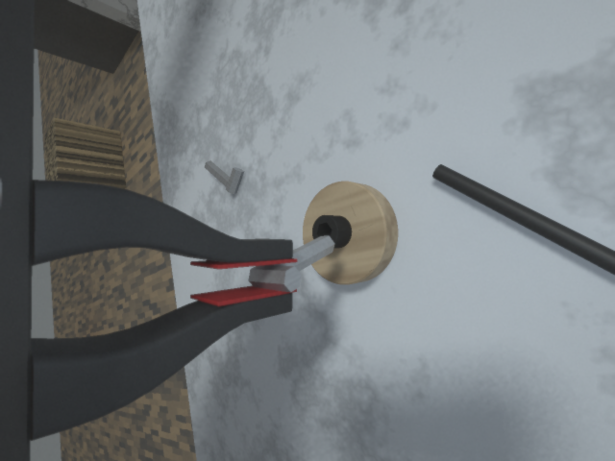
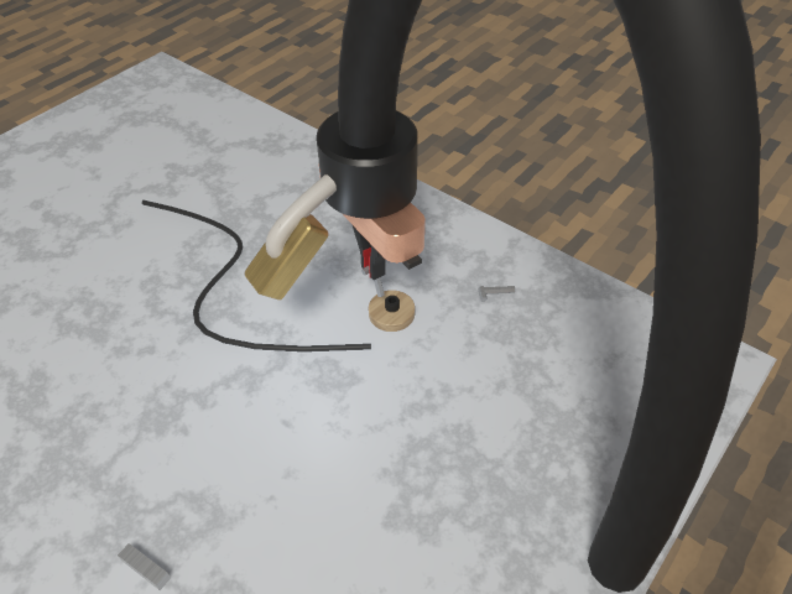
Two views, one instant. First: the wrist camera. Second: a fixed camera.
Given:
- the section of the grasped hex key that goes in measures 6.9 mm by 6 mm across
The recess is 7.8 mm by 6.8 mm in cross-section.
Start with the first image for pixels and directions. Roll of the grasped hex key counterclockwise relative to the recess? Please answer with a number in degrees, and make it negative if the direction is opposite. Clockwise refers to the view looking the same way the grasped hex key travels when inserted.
-10
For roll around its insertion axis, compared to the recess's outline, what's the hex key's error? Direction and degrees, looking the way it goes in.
Clockwise 10°
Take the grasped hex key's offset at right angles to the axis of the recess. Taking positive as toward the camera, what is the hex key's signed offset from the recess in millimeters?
+8.7 mm
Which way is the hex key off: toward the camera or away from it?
Toward the camera, 8.7 mm.
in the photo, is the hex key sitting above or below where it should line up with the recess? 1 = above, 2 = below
2
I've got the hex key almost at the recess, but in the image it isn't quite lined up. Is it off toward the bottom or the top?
bottom
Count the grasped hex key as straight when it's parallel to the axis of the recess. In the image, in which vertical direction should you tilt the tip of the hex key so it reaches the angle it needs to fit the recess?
Down
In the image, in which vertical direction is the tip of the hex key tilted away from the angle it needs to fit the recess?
Up
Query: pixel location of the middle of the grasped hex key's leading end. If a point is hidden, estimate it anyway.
[327, 243]
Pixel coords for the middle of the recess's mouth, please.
[324, 231]
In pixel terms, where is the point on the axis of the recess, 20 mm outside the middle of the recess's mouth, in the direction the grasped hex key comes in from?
[287, 231]
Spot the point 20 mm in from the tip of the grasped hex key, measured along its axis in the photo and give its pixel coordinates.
[290, 263]
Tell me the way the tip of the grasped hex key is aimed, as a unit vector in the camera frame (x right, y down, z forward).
[0.62, -0.28, 0.73]
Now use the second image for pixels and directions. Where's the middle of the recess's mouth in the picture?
[392, 300]
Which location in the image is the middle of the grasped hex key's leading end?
[381, 295]
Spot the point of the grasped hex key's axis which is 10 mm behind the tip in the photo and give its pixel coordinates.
[378, 286]
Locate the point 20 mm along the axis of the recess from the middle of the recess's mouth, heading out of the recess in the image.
[391, 285]
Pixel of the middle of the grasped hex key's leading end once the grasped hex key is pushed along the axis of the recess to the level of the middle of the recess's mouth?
[381, 301]
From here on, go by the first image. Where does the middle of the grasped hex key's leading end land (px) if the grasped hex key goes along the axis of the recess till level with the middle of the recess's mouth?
[342, 243]
